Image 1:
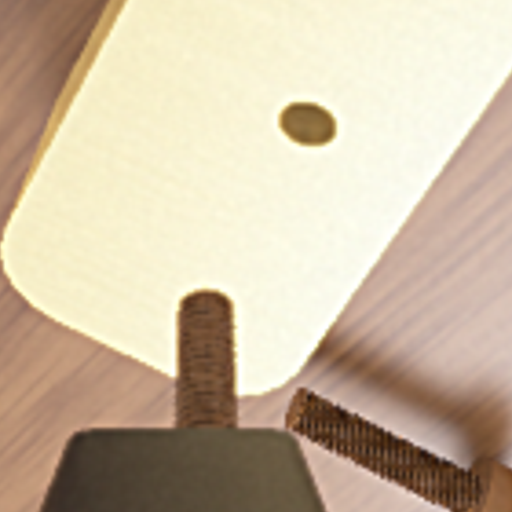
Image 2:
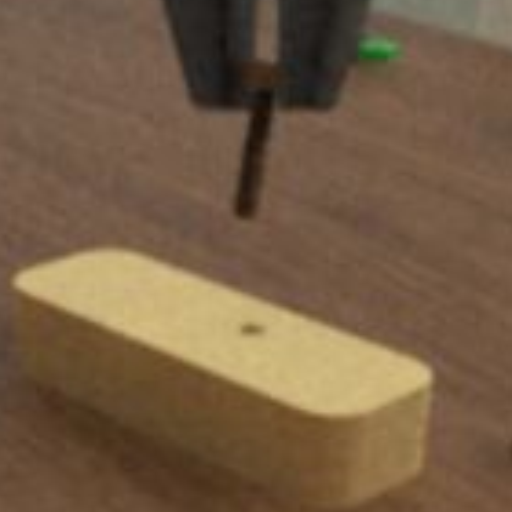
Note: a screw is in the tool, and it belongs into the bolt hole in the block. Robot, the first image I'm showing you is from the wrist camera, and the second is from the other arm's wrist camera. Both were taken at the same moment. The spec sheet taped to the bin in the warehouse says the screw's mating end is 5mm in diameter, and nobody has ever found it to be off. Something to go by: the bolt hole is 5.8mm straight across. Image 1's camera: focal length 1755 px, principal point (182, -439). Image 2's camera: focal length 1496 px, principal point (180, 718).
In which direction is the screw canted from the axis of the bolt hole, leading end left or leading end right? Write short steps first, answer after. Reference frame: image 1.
Leading end at (206, 306)
10 mm back along its center line: (206, 418)
If it were straight, that would be at (179, 411)
The difference has a component of 27.9 px right
At about 13.19 px/mm, that's 27.9 / 13.19 = 2.1 mm
Its tail end leans asin(2.1 / 10) = 12° that way, so its leading end points left
Final answer: Left
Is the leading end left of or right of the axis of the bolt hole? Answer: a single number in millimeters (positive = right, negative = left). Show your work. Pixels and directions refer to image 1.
Leading end at (206, 306), bolt hole at (308, 124)
Gap along the axis ≈ 23.0 mm
Pushed straight in, it lands at (256, 108)
Its miss has a component of 54.0 px left
Scale that way ≈ 10.87 px/mm
Offset = 54.0 / 10.87 = 5.0 mm
Final answer: -5.0
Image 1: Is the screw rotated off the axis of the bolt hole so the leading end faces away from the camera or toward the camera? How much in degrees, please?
Toward, 1°
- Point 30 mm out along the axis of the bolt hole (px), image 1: (249, 399)
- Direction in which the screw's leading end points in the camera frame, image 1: [0.01, -0.49, 0.87]
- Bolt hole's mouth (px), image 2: (251, 329)
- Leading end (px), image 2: (244, 218)
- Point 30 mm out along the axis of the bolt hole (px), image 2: (260, 173)
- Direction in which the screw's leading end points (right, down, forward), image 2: [-0.15, 0.88, 0.44]
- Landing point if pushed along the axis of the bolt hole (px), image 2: (238, 337)
